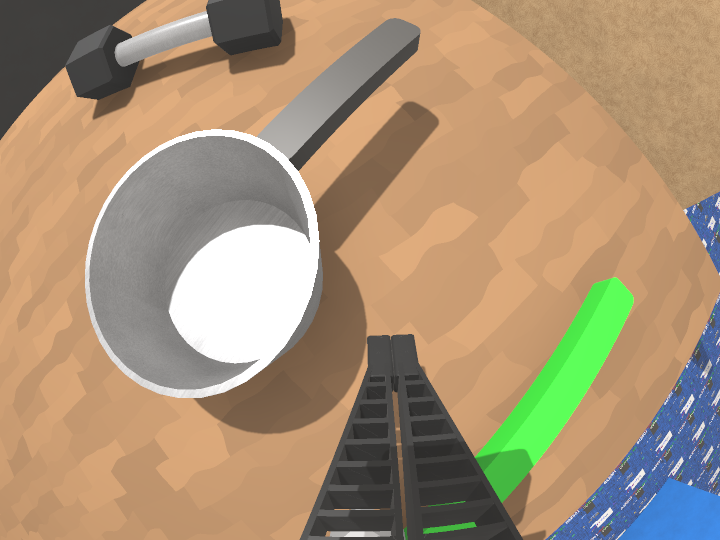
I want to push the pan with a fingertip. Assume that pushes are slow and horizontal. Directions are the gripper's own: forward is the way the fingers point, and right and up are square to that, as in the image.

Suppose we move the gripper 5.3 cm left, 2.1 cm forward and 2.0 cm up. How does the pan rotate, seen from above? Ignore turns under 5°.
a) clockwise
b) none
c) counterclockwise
b

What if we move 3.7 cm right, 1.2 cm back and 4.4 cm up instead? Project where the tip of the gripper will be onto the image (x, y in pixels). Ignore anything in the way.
[498, 277]

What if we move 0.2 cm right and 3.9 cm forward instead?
[388, 290]

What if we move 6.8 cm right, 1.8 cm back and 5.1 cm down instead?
[510, 421]

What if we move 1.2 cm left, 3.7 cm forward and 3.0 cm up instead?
[360, 244]

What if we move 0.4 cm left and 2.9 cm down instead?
[381, 382]

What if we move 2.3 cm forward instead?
[387, 310]

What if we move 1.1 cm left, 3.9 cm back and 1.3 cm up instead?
[365, 402]
